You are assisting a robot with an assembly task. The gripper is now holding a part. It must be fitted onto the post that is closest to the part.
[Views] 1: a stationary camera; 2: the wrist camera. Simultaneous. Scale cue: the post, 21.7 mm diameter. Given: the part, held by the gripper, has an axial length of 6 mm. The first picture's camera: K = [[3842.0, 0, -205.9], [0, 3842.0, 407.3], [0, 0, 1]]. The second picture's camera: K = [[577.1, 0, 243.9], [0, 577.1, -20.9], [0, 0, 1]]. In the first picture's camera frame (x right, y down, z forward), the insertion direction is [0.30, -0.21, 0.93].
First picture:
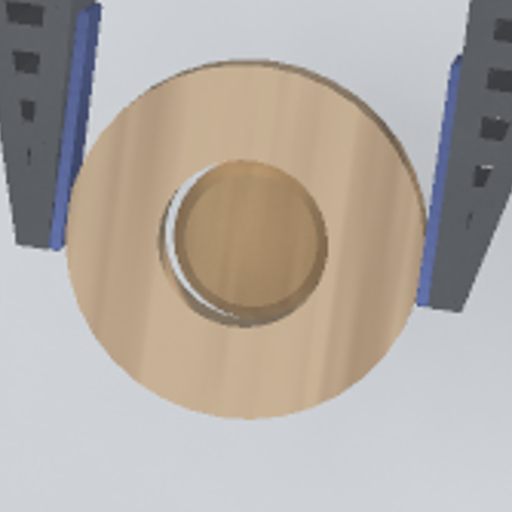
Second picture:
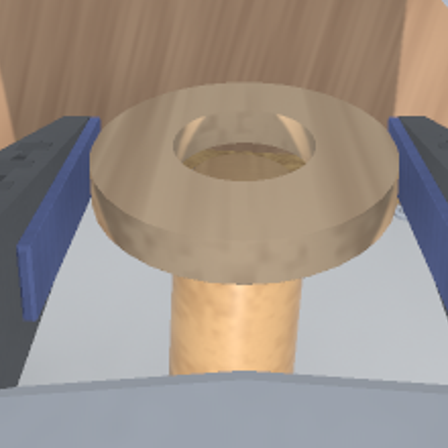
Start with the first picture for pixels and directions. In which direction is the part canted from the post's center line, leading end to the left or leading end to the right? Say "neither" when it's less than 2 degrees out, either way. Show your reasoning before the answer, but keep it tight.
Leading end at [249, 235]
10 mm back along its center line: [238, 249]
If it were straight, that would be at [234, 248]
The difference has a component of 4.5 px to the right
At about 7.63 px/mm, that's 4.5 / 7.63 = 0.6 mm
Its back end leans asin(0.6 / 10) = 3° that way, so its leading end points to the left
Answer: left

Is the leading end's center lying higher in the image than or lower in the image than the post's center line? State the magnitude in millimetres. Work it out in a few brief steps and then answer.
Leading end at [249, 235], post at [250, 241]
Gap along the axis ≈ 1.5 mm
Pushed straight on, it lands at [251, 233]
Its miss has a component of 7.2 px toward the top of the picture
Scale that way ≈ 7.45 px/mm
Offset = 7.2 / 7.45 = 1.0 mm
Answer: 1.0 mm higher

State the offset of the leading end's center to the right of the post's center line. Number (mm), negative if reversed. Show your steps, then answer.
Leading end at [249, 235], post at [250, 241]
Gap along the axis ≈ 1.5 mm
Pushed straight on, it lands at [251, 233]
Its miss has a component of 0.3 px to the right
Scale that way ≈ 7.48 px/mm
Offset = 0.3 / 7.48 = 0.0 mm
Answer: 0.0
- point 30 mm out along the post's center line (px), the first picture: [204, 280]
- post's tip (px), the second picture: [243, 182]
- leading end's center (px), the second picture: [244, 177]
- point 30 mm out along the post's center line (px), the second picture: [255, 2]
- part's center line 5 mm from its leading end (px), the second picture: [244, 148]
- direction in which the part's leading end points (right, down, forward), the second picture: [0.00, 0.98, 0.22]
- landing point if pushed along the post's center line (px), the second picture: [243, 186]

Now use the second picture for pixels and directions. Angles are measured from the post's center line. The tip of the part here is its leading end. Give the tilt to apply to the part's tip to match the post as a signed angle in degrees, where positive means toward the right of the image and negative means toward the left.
-3°

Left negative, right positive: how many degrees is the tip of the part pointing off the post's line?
3°
